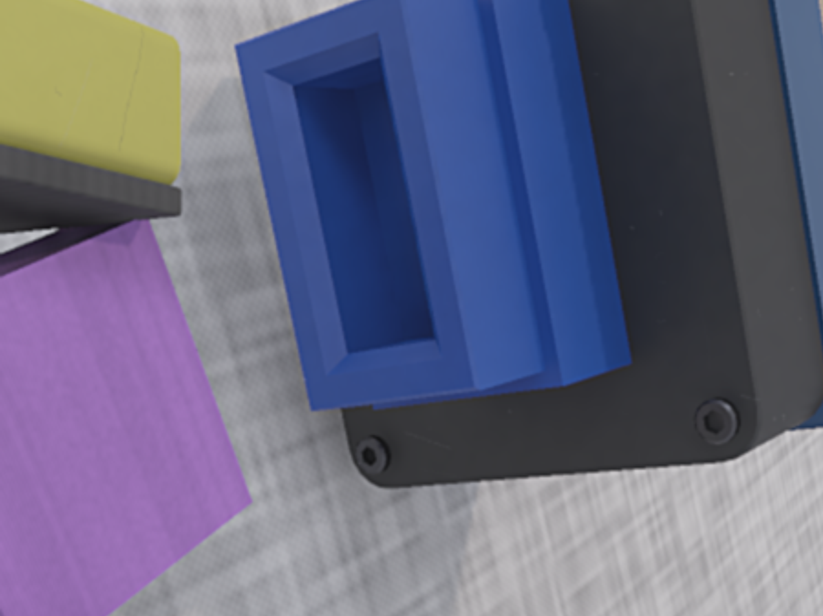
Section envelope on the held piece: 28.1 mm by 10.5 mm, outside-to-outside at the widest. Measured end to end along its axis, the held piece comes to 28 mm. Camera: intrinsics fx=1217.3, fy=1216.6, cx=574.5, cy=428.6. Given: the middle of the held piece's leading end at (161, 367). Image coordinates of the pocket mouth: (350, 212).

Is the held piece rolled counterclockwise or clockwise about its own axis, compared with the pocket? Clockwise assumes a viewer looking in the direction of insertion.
clockwise

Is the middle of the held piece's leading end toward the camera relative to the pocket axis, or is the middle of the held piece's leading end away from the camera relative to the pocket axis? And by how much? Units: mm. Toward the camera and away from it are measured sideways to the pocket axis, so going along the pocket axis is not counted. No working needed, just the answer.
away, 1.3 mm

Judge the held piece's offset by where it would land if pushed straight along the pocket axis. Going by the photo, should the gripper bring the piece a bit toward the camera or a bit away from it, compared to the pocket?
A bit toward the camera, 1.3 mm.

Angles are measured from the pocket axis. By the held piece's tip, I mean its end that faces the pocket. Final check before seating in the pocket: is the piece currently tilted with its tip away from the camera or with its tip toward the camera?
It is tilted with its tip 4° away from the camera.

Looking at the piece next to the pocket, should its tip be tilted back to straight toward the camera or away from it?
Its tip should be tilted back toward the camera.

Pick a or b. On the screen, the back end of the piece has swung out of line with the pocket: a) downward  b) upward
a

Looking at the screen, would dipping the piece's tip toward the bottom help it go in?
Yes

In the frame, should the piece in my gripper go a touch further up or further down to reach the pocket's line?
up

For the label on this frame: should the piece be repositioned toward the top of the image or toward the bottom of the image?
Top

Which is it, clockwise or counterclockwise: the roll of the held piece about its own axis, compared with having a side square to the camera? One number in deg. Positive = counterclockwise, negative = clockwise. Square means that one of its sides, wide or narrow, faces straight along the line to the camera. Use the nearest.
-18

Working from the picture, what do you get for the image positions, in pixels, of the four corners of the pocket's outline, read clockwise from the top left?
(279, 85), (367, 55), (424, 342), (335, 356)

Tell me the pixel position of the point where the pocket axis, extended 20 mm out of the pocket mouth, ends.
(212, 223)

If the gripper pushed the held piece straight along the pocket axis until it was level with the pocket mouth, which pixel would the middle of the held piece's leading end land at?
(360, 327)
